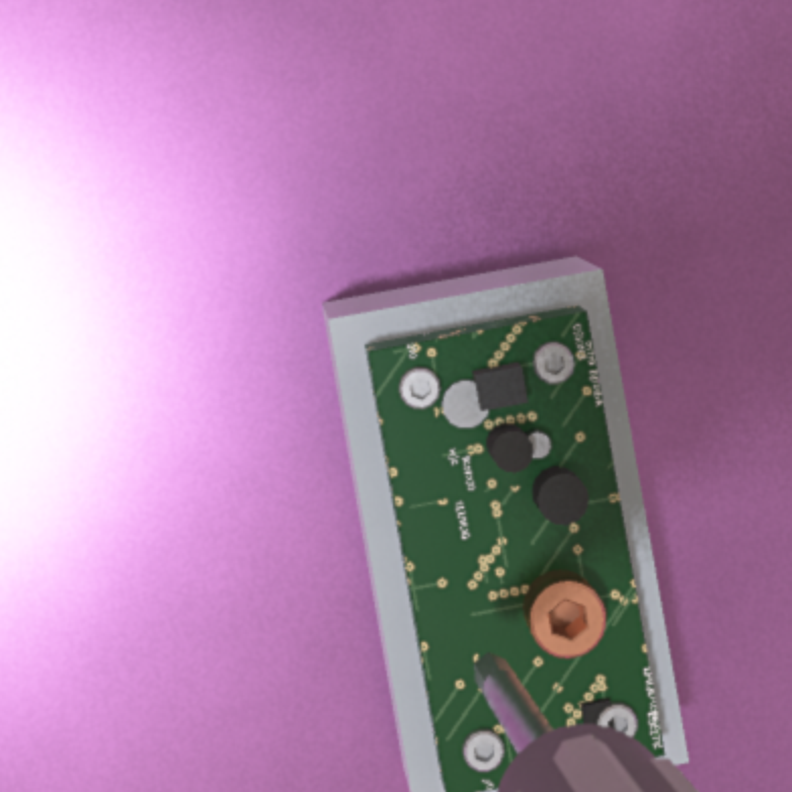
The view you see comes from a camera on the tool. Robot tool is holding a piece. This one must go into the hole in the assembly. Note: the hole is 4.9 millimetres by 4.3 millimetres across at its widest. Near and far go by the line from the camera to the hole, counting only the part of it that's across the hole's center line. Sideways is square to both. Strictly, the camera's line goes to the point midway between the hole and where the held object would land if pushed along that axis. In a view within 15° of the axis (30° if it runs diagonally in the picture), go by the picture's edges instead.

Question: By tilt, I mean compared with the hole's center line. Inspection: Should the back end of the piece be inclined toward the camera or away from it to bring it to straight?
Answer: The back end should be inclined 5° away from the camera.

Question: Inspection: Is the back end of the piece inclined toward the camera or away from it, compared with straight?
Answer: The back end is inclined 5° toward the camera.

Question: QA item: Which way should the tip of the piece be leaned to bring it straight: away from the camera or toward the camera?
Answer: The tip should be leaned 5° toward the camera.

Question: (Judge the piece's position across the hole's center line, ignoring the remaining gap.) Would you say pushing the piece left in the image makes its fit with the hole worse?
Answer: Yes

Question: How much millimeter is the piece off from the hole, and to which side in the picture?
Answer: 11 mm to the left

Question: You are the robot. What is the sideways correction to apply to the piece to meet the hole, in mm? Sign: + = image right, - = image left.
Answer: +11 mm
